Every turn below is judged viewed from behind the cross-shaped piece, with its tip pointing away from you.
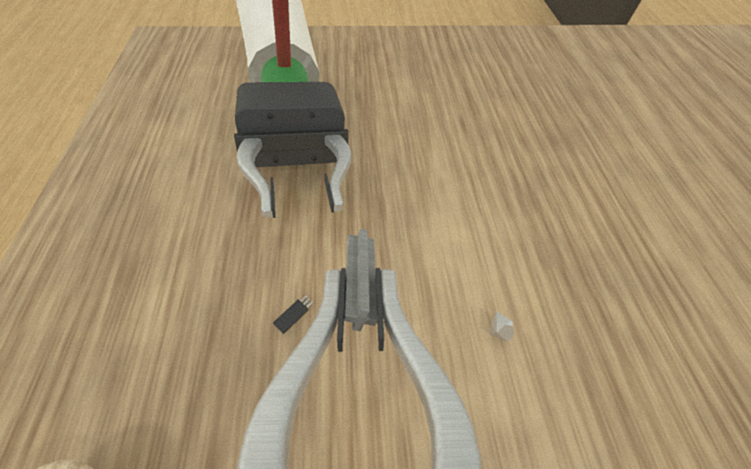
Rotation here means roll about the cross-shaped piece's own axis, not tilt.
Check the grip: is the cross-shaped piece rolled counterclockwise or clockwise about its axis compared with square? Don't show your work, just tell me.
clockwise
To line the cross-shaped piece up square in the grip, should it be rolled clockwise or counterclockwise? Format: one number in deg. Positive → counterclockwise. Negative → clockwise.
+14
